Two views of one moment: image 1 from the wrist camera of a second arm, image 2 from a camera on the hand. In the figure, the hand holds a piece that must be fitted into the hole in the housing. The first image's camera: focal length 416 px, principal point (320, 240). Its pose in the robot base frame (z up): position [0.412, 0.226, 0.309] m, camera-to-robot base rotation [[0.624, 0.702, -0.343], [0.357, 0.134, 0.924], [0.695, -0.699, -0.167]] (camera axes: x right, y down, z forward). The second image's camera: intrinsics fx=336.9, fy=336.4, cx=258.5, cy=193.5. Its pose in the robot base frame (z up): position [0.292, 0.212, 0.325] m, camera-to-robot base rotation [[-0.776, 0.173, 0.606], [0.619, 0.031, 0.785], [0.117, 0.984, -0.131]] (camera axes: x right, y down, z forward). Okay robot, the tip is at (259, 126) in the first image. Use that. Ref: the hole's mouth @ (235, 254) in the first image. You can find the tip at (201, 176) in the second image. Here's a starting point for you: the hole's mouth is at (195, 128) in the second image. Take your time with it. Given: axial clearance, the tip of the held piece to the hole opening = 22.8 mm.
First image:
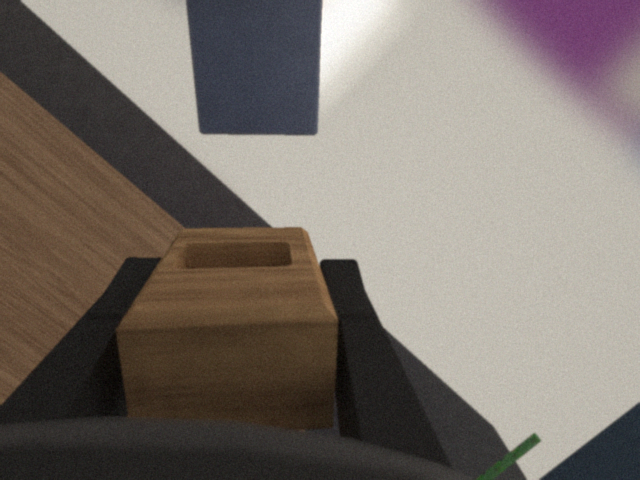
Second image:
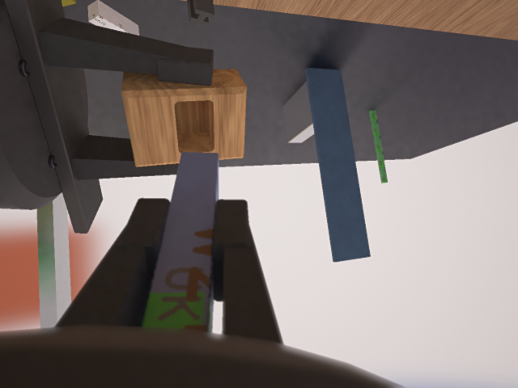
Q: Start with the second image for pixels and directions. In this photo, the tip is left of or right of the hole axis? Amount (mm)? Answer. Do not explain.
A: 1.7 mm left
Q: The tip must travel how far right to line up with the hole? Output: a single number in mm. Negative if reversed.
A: 1.7
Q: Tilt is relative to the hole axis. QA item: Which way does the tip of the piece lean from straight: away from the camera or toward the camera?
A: The tip leans 2.1° away from the camera.
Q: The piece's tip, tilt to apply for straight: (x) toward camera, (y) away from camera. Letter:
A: x
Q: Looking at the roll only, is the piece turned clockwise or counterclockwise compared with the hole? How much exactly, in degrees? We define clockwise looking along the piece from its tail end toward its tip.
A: 0.3° clockwise
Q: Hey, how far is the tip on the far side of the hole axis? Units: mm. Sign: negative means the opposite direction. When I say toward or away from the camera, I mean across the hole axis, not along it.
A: 4.8
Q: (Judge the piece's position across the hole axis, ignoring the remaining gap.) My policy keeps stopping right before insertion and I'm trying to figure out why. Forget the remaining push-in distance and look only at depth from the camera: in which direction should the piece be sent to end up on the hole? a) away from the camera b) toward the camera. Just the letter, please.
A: b
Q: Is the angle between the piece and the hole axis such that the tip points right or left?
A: Right
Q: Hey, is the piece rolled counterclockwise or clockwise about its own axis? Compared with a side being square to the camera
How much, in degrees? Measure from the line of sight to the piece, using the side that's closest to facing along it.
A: 7.8° counterclockwise
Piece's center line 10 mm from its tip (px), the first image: (257, 61)
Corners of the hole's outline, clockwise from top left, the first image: (184, 243), (288, 241), (293, 266), (169, 269)
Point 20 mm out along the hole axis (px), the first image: (230, 142)
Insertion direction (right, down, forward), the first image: [-0.03, 0.95, 0.32]
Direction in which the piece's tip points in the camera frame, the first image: [-0.04, 0.87, 0.49]
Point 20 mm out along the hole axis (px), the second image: (202, 158)
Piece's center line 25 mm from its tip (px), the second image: (194, 233)
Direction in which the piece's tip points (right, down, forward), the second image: [-0.06, -0.62, 0.78]
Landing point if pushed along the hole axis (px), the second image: (193, 140)
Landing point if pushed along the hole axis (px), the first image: (262, 255)
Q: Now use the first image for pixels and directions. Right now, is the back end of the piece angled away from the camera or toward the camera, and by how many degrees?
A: Toward the camera, 11.2 degrees
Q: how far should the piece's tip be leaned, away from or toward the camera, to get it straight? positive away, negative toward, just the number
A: -11.2°
